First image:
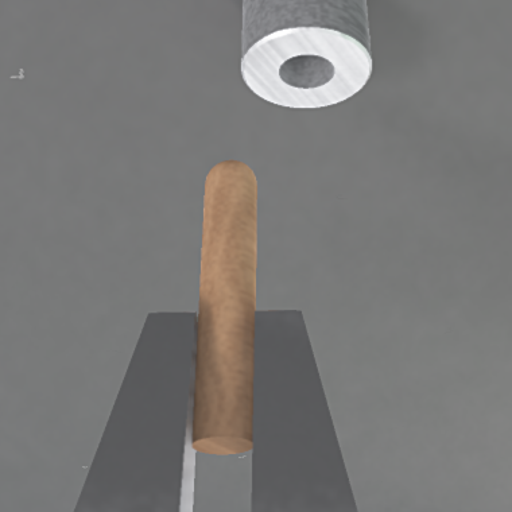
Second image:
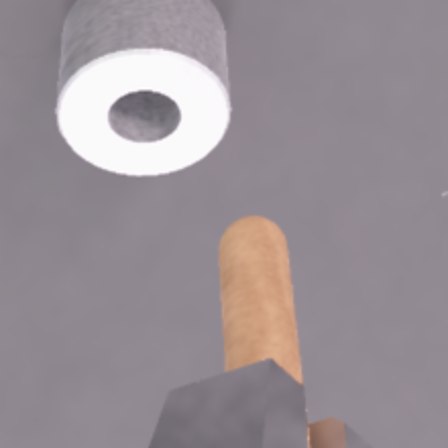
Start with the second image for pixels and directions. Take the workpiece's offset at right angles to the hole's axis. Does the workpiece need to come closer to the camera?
Yes.
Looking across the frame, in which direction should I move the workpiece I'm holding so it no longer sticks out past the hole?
To the left.
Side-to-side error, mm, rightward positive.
10.4 mm
